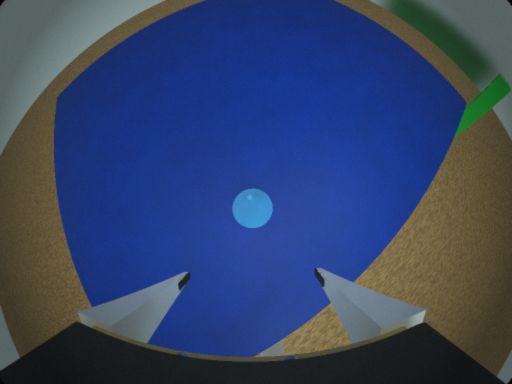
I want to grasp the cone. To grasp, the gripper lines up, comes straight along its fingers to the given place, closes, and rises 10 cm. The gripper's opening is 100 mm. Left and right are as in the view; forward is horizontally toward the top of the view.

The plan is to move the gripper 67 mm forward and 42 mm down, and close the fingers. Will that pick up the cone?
Yes.
